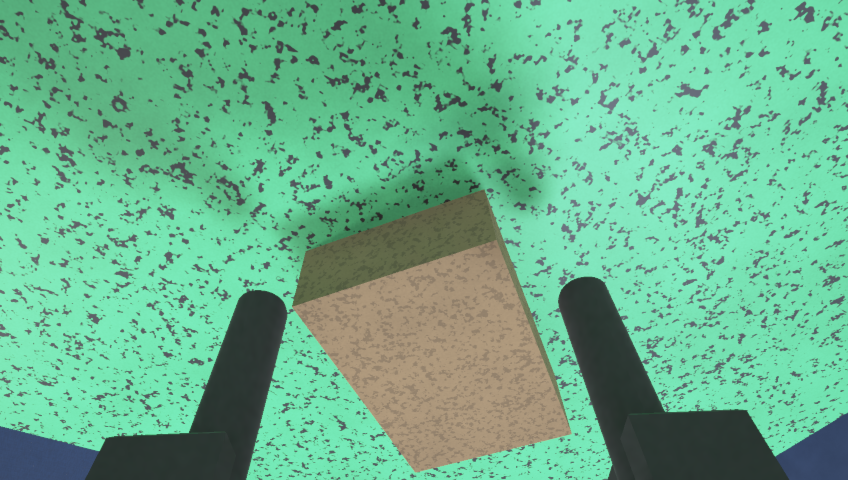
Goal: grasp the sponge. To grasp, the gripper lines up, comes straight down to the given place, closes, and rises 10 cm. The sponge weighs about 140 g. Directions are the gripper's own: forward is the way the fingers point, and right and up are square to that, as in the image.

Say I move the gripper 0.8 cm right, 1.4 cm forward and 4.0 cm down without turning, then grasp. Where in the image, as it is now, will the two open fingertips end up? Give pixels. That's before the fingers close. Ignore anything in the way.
(336, 360) and (555, 350)

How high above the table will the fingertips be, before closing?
1.9 cm

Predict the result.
It's held firmly, and lifts cleanly.
